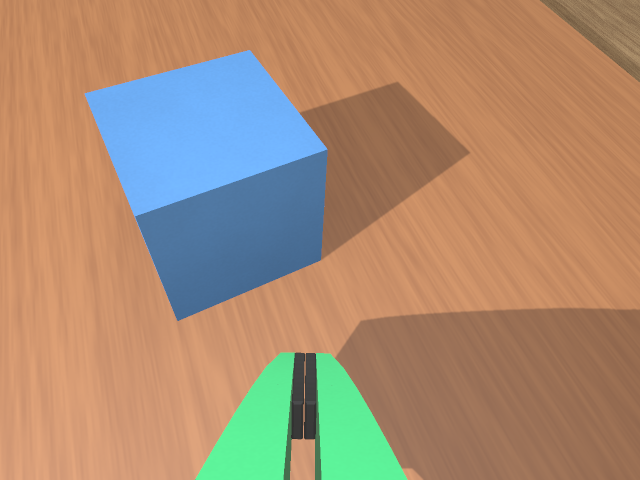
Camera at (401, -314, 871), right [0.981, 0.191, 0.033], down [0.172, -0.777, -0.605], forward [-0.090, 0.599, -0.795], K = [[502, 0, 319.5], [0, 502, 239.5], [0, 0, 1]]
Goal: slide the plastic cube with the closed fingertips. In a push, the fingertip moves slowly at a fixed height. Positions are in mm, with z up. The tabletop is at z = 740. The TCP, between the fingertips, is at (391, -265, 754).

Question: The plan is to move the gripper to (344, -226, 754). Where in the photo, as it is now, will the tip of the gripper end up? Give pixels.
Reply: (176, 215)

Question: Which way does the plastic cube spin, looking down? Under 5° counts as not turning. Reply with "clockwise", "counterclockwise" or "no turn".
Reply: clockwise

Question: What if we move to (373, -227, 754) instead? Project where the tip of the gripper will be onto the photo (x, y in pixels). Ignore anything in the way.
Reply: (271, 234)

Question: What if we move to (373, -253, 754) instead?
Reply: (245, 312)

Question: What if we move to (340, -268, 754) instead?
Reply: (102, 338)

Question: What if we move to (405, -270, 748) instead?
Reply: (354, 407)
